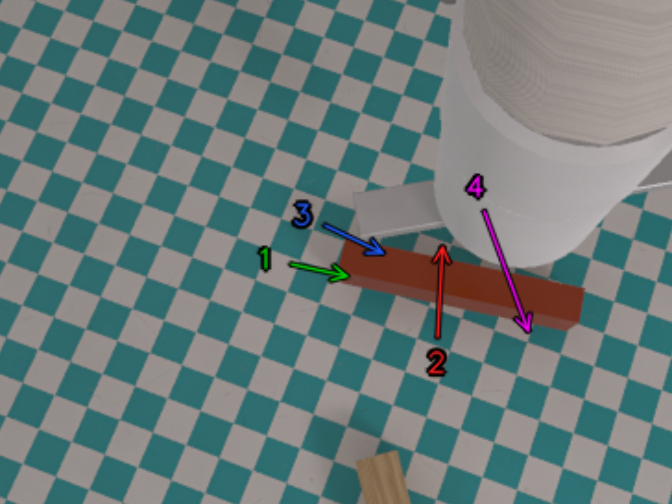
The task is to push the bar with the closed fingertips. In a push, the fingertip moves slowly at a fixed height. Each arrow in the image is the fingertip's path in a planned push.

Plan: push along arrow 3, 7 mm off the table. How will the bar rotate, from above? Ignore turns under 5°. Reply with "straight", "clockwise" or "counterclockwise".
straight
